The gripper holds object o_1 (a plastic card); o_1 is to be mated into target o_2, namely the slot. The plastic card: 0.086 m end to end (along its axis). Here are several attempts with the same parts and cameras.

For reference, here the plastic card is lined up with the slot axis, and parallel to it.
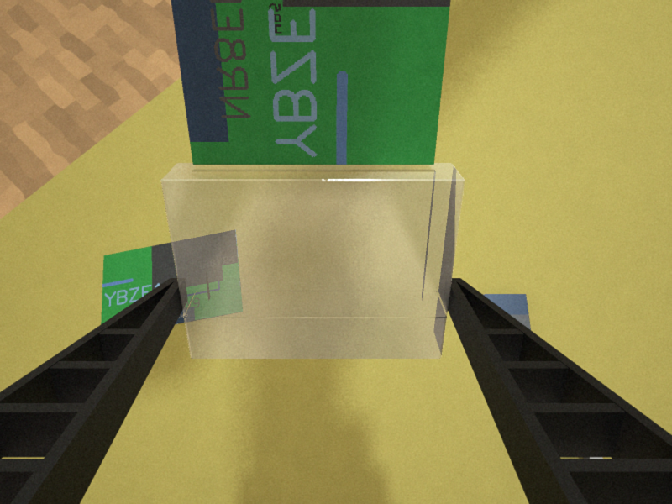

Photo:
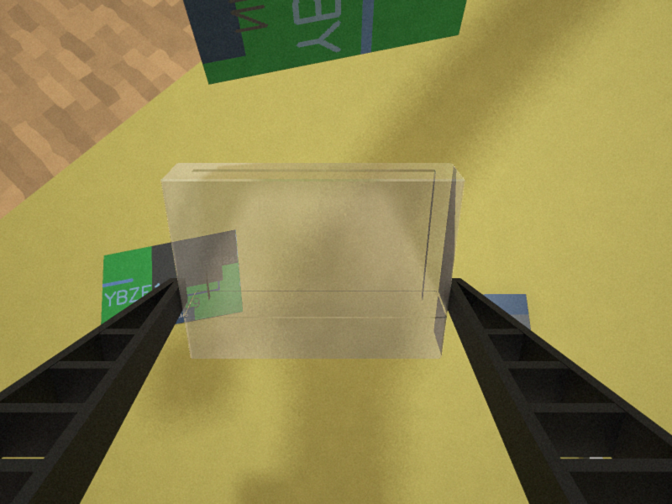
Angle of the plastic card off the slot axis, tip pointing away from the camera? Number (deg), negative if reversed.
33.2

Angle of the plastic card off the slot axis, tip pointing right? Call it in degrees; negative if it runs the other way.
1.7
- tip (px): (336, 58)
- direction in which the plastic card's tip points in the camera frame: [0.02, 0.50, 0.87]
